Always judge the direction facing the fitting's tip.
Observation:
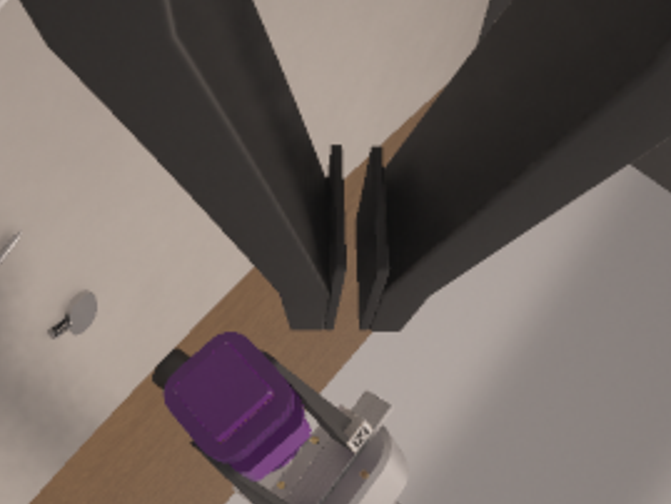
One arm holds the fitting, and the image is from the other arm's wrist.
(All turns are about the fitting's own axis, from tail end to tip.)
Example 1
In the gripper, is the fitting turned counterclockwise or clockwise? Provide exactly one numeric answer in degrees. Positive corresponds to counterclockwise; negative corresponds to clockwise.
-12
